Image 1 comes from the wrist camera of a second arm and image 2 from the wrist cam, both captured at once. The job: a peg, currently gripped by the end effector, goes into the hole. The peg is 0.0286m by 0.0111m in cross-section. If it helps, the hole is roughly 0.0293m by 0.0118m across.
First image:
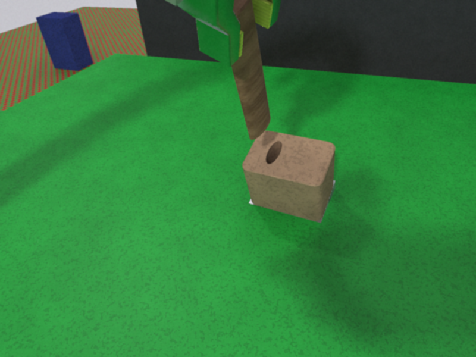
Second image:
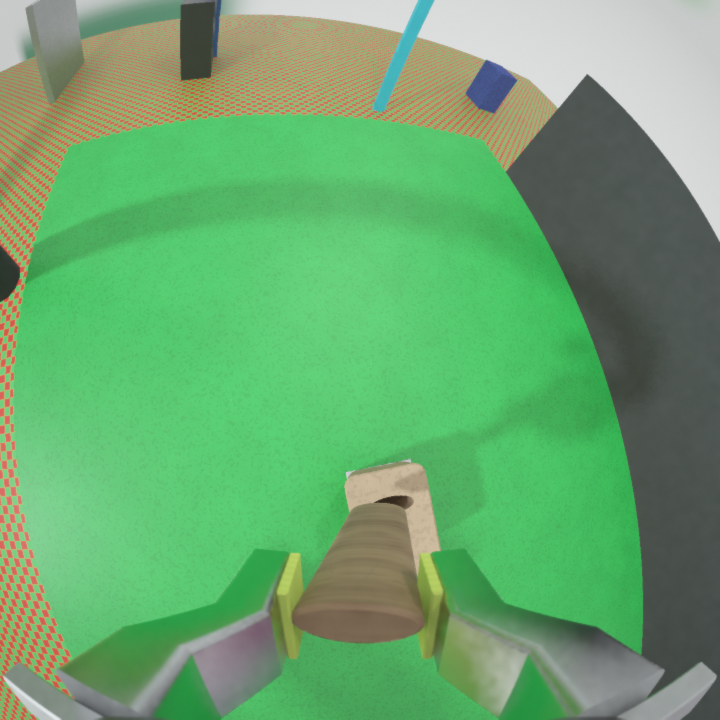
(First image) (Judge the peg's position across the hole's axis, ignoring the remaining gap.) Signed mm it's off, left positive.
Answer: 8 mm

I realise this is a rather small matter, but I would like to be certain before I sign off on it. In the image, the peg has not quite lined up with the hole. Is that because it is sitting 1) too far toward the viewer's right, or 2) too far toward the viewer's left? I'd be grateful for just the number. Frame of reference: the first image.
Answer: 2

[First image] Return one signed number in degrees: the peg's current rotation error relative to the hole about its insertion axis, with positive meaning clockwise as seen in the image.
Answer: 11

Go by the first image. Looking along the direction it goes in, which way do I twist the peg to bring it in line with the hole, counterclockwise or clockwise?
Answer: Twist it 11° counterclockwise.

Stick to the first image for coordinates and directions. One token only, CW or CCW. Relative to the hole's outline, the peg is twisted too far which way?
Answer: CW

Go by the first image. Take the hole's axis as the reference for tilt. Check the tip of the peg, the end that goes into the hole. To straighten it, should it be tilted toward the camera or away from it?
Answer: Toward the camera

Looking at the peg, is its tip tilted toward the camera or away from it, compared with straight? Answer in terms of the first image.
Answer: away

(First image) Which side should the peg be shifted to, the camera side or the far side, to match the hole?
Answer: The far side, 7 mm.

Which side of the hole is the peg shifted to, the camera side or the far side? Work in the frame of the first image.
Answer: The camera side, 7 mm.

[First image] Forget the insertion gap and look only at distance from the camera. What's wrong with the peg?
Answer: Too close to the camera.
